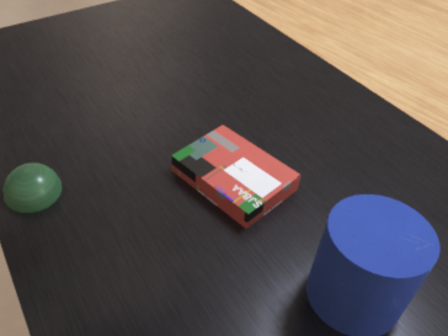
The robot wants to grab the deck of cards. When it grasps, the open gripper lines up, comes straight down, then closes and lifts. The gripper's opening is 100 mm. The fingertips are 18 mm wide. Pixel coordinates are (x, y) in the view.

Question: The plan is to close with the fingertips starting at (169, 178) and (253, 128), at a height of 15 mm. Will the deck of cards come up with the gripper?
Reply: Yes
